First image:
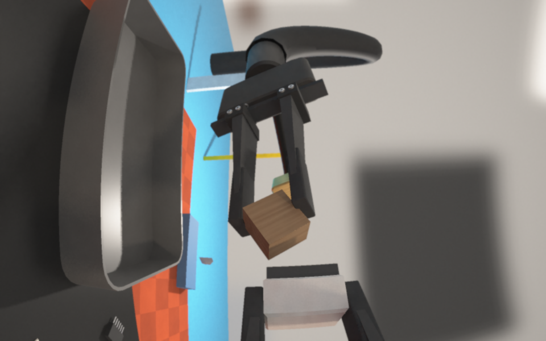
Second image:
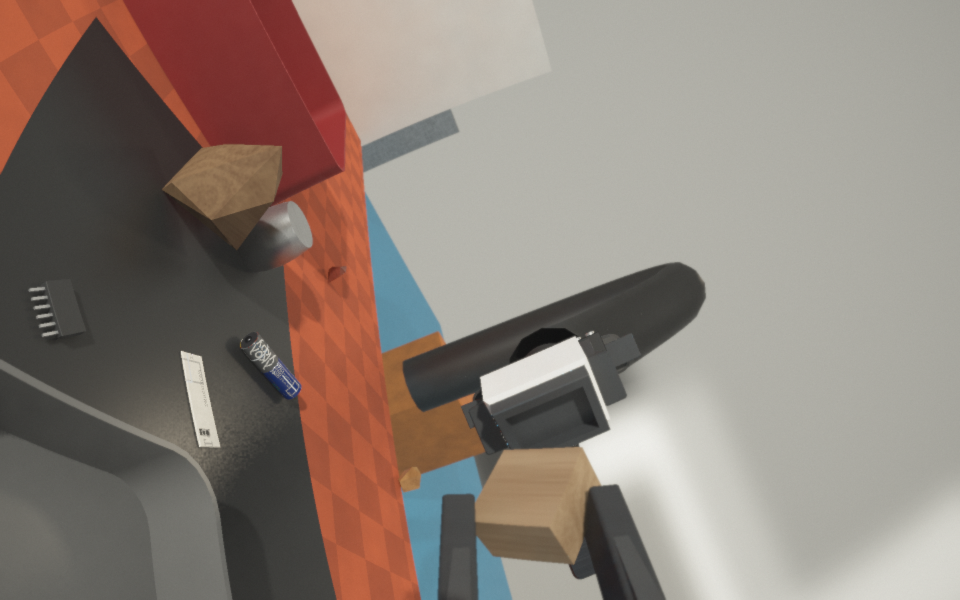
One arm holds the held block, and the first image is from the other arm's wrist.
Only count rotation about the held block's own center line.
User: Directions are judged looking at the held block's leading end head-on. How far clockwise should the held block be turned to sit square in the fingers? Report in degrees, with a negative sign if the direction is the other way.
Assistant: -29
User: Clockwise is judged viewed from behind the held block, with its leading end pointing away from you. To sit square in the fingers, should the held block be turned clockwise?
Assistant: yes
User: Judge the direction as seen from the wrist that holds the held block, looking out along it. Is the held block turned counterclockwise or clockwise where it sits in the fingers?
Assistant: counterclockwise
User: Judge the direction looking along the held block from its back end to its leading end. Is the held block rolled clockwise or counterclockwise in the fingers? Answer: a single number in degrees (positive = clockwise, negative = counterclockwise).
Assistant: -29
